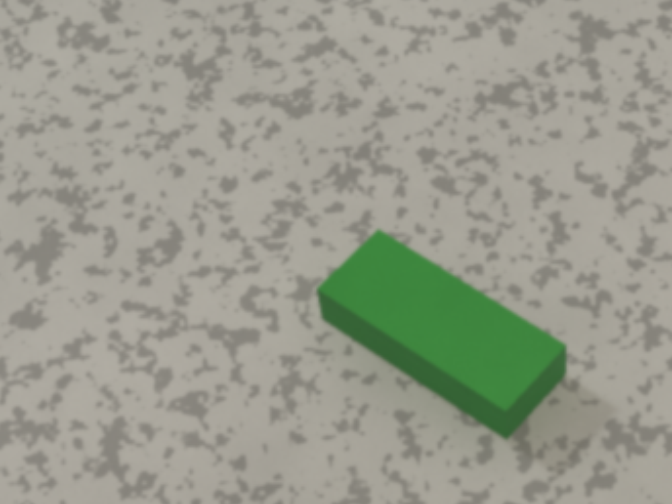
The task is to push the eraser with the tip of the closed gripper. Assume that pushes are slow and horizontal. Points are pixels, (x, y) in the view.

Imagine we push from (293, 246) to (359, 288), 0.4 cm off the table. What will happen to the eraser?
It slides along with almost no turn.
